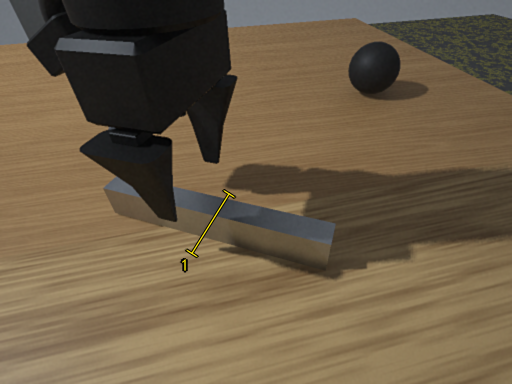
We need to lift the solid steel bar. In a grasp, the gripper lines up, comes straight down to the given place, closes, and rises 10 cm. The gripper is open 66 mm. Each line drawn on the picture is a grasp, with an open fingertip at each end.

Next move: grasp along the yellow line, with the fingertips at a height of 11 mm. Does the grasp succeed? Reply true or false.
true

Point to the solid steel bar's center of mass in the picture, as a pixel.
(211, 217)
